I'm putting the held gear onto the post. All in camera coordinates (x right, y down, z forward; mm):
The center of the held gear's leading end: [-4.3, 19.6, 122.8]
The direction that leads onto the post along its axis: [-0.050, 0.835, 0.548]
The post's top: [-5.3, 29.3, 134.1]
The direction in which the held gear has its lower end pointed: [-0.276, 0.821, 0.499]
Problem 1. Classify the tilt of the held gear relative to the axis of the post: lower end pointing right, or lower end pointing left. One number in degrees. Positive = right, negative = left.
-13

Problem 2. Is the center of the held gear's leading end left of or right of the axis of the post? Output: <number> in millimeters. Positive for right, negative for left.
0.3

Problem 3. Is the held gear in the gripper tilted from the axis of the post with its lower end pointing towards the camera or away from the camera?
Towards

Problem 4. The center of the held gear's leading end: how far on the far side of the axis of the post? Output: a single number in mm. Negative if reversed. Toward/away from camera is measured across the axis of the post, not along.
-4.0
